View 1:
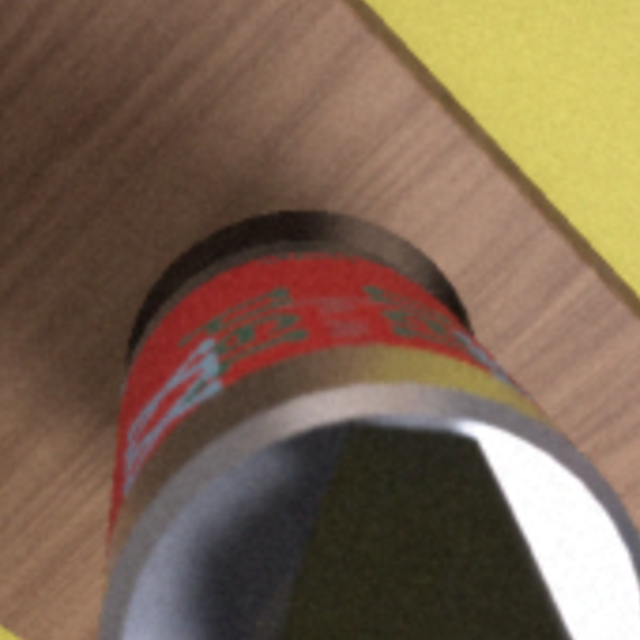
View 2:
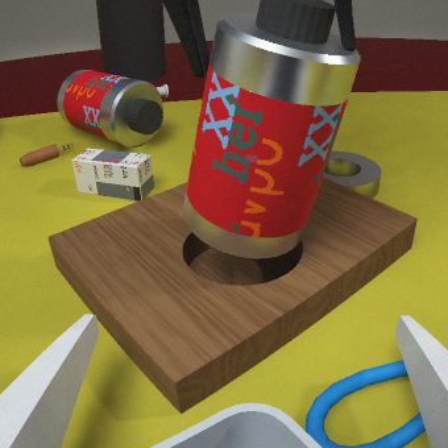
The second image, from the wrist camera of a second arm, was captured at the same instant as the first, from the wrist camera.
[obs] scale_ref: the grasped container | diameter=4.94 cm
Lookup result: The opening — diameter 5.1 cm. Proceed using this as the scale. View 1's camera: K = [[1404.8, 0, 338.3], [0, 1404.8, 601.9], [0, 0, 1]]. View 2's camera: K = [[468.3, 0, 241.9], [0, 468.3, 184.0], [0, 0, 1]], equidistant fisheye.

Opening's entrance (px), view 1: [302, 380]
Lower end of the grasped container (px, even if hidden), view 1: [300, 420]
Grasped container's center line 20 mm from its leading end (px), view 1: [315, 463]
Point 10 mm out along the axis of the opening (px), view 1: [305, 413]
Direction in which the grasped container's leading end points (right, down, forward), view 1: [-0.12, -0.39, 0.91]
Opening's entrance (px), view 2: [242, 246]
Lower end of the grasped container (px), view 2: [242, 221]
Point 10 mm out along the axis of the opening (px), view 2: [242, 226]
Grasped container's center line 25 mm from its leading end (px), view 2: [255, 169]
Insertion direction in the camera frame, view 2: [0.02, 0.89, 0.46]
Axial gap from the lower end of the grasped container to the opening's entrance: 12 mm
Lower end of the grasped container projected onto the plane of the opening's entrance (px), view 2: [242, 245]
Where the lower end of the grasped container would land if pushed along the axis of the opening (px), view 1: [297, 380]
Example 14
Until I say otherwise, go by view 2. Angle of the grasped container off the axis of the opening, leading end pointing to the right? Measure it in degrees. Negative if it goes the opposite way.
-13
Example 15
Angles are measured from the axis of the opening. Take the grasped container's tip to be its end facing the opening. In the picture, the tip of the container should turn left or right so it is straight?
right
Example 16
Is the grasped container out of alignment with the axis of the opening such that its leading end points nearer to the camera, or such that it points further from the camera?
Further
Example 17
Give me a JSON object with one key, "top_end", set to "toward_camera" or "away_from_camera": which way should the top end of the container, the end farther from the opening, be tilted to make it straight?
{"top_end": "away_from_camera"}
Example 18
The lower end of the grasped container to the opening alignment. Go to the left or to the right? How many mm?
0 mm
